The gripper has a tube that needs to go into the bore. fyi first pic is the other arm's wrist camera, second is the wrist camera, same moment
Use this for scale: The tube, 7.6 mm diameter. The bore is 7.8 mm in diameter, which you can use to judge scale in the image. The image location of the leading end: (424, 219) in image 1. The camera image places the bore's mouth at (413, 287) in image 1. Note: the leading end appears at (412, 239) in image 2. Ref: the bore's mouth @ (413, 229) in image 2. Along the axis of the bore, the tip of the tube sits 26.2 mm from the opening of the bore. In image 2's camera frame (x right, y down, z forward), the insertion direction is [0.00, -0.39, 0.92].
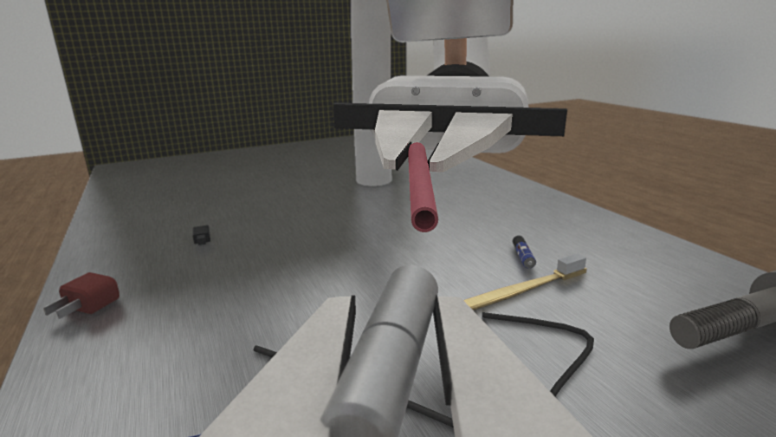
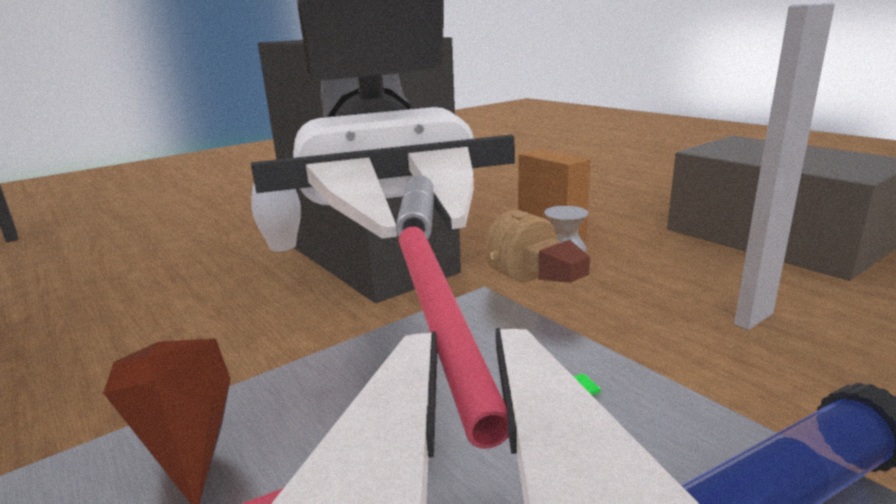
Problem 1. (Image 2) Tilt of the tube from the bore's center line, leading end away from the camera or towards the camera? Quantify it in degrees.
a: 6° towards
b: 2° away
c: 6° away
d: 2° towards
b
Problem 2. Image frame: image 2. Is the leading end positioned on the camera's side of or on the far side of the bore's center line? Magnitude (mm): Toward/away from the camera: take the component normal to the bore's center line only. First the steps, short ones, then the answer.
Image 2: leading end at (412, 239), bore at (413, 229)
Image 1: leading end at (424, 219), bore at (413, 287)
Let g be the gap along the axis, d the offset away from image 2's camera, and s the offset to the right in image 2
s ≈ 0.1 mm
In image 2 it looks 2.9 mm out along the axis: 0.36 g + 0.93 d = 2.9
In image 1 it looks 18.5 mm out along the axis: 0.51 g - 0.74 d - 0.44 s = 18.5
Solving: g = 26.2 mm, d = -7.0 mm
So: 7.0 mm to the camera's side
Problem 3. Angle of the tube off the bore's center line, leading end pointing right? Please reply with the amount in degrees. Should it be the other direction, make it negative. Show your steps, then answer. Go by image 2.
Leading end at (412, 239)
50 mm back along its center line: (447, 324)
If it were straight, that would be at (398, 328)
The difference has a component of 47.7 px right
At about 4.82 px/mm, that's 47.7 / 4.82 = 9.9 mm
Its tail end leans asin(9.9 / 50) = 11° that way, so its leading end points left
So: -11
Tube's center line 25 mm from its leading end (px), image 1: (421, 192)
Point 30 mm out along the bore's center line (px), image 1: (432, 237)
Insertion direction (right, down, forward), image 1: [-0.23, 0.35, -0.91]
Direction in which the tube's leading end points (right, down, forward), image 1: [-0.03, 0.36, -0.93]
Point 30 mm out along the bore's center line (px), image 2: (407, 266)
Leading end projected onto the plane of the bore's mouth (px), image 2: (416, 209)
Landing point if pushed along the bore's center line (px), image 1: (406, 260)
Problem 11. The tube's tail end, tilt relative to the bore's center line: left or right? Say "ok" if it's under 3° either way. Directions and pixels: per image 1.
Left
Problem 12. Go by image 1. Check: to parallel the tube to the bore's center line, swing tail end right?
Yes
